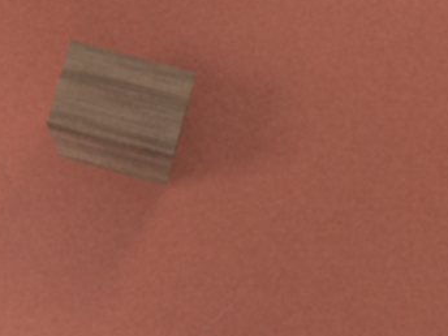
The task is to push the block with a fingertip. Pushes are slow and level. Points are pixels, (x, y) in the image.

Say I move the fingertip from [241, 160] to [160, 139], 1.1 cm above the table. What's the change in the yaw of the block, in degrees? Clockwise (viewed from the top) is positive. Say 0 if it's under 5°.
0
